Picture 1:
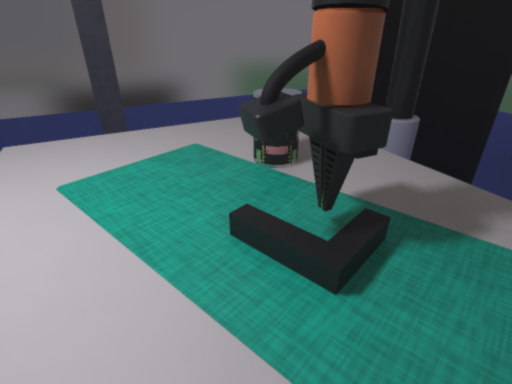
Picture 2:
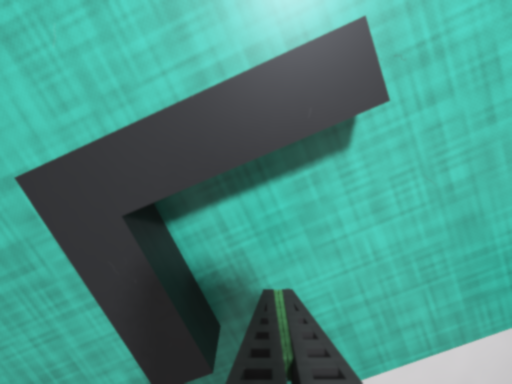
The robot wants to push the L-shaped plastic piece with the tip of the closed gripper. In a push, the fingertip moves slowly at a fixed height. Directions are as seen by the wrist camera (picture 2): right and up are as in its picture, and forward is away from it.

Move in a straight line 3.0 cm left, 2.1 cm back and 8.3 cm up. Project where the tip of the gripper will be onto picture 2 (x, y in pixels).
(194, 82)

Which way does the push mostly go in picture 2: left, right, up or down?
up

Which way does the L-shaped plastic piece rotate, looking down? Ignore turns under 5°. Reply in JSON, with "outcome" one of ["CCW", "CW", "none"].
{"outcome": "CCW"}
